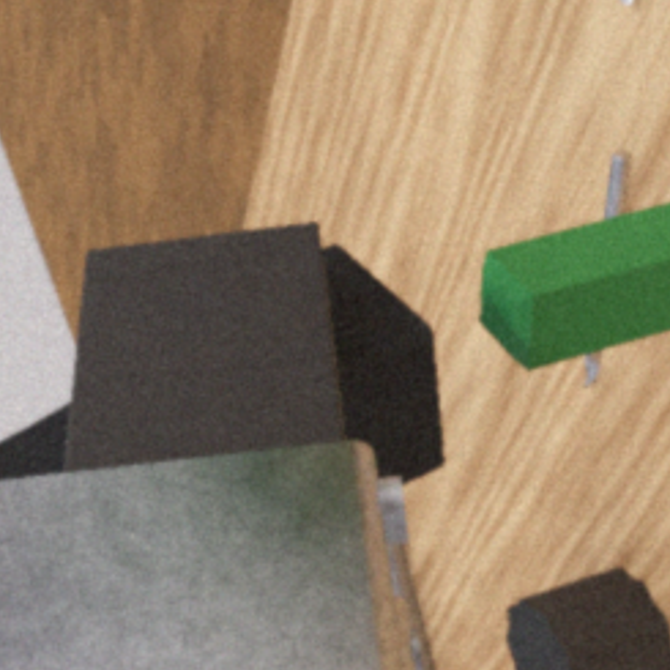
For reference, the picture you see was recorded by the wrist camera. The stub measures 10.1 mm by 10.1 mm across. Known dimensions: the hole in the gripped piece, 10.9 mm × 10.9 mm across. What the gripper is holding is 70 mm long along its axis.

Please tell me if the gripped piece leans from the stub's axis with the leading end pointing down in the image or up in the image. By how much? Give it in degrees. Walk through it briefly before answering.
Leading end at (390, 352)
10 mm back along its center line: (307, 390)
If it were straight, that would be at (302, 377)
The difference has a component of 14.5 px down in the image
At about 9.79 px/mm, that's 14.5 / 9.79 = 1.5 mm
Its rear end leans asin(1.5 / 10) = 9° that way, so its leading end points up in the image
Answer: Up, 9°
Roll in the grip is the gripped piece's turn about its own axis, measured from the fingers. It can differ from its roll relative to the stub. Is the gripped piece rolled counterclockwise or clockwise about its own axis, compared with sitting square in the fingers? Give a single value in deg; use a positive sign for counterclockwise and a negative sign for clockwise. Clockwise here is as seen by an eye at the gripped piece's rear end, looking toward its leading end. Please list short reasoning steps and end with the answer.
Across its leading end, its midline runs from (382, 280) to (397, 421)
Square in the fingers, that would run from (382, 280) to (397, 421)
So it's rolled about 0°
Answer: 0
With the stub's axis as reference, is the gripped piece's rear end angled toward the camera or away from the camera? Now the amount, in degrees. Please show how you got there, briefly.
Leading end at (390, 352)
10 mm back along its center line: (307, 390)
If it were straight, that would be at (302, 377)
The difference has a component of 0.5 px toward the camera
At about 3.01 px/mm, that's 0.5 / 3.01 = 0.2 mm
Its rear end leans asin(0.2 / 10) = 1° that way, so its leading end points away from the camera
Answer: Toward, 1°
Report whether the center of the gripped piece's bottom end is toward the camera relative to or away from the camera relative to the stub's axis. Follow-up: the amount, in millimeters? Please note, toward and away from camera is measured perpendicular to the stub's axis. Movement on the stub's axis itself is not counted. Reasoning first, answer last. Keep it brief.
Leading end at (390, 352), stub at (495, 313)
Gap along the axis ≈ 15.6 mm
Pushed straight on, it lands at (521, 316)
Its miss has a component of 24.0 px toward the camera
Scale that way ≈ 3.98 px/mm
Offset = 24.0 / 3.98 = 6.0 mm
Answer: Toward, 6.0 mm
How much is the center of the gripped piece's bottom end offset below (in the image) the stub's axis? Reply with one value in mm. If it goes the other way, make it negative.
1.0
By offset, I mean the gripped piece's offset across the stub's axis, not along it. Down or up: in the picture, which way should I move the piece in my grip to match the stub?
up
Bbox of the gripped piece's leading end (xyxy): [334, 237, 447, 471]
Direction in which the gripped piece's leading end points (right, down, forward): [0.88, -0.36, 0.30]
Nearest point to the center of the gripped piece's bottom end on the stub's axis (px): (368, 348)
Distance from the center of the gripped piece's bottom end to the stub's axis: 6.1 mm
